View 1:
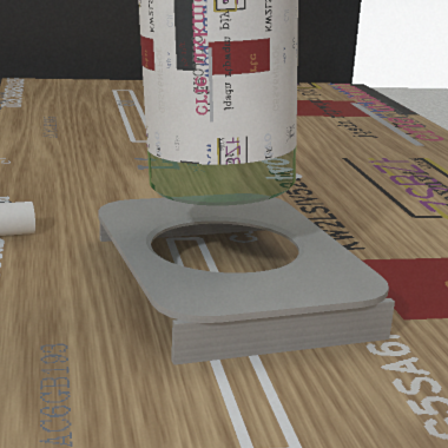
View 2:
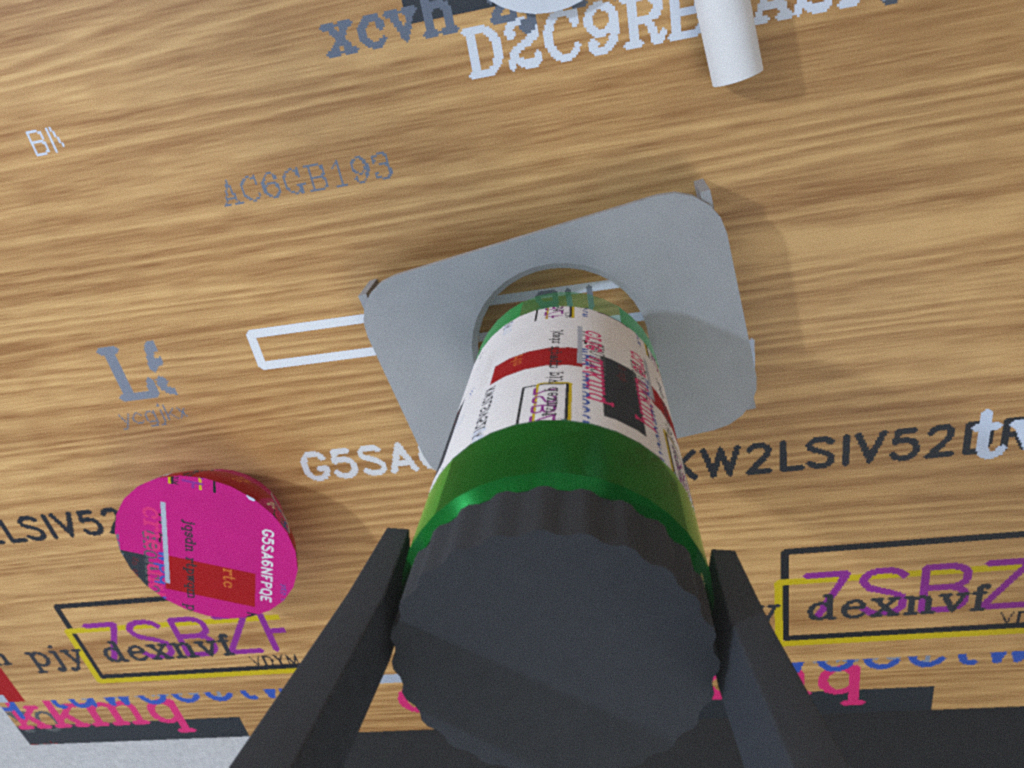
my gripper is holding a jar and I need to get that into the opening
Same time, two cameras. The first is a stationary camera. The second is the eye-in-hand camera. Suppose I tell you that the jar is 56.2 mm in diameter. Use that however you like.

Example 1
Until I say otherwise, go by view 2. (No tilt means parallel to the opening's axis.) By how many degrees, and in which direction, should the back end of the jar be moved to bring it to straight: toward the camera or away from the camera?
4°, away from the camera
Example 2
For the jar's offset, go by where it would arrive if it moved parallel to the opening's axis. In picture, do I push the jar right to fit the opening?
No
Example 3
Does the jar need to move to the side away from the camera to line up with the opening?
Yes
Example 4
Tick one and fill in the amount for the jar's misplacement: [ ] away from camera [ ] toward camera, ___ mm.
Toward camera, 2.3 mm
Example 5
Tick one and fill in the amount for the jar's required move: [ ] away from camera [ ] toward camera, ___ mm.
Away from camera, 2.3 mm
